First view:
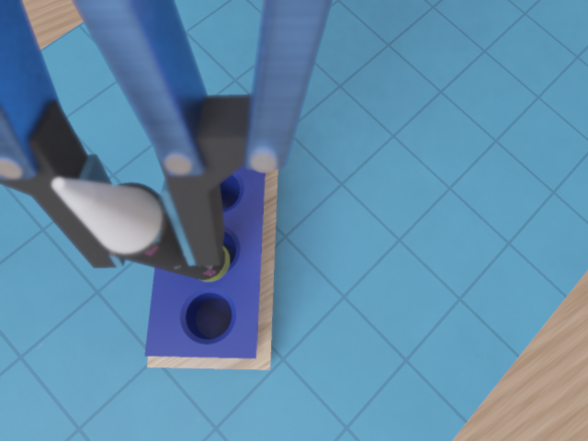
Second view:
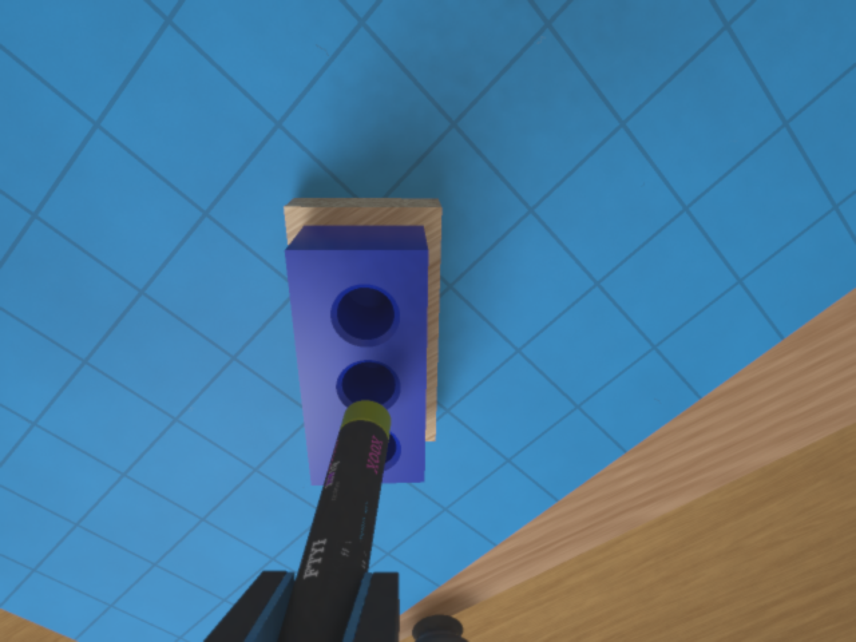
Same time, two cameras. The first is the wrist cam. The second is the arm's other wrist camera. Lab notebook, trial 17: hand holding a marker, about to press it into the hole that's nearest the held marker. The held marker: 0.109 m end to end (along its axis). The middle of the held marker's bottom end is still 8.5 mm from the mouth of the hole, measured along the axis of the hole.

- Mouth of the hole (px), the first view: (213, 249)
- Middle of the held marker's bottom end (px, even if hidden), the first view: (210, 261)
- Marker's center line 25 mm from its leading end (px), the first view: (195, 253)
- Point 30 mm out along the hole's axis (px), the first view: (204, 233)
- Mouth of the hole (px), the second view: (368, 388)
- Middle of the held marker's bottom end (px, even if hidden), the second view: (367, 417)
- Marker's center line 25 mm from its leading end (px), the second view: (355, 472)
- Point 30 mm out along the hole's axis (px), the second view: (362, 443)
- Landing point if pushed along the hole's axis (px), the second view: (369, 403)
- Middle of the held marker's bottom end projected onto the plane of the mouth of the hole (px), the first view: (212, 264)
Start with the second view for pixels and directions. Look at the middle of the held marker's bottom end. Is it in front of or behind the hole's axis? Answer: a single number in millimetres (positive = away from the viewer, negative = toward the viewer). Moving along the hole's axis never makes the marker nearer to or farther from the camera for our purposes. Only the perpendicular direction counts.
7
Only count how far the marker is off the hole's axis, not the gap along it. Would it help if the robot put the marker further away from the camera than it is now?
No
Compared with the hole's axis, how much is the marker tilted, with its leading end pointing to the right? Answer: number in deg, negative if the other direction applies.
5
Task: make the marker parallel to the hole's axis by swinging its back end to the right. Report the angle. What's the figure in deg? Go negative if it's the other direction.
5
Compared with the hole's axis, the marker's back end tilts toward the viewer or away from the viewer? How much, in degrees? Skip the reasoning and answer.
Away, 4 deg
